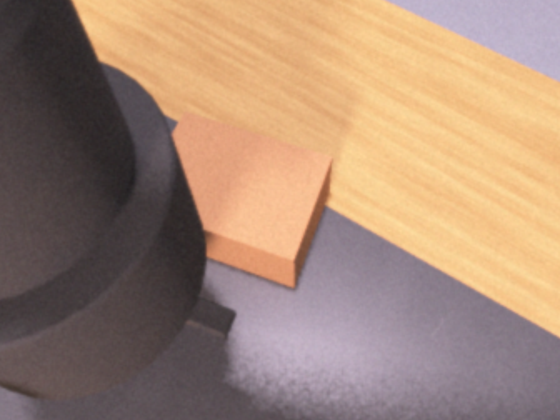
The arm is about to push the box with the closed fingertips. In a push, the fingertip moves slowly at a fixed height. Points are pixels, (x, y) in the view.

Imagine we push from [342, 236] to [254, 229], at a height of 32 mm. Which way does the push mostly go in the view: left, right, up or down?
left

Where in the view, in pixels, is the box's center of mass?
[238, 197]

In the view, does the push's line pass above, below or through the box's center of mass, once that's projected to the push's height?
Below it

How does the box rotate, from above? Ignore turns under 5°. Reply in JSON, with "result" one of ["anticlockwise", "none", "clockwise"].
{"result": "clockwise"}
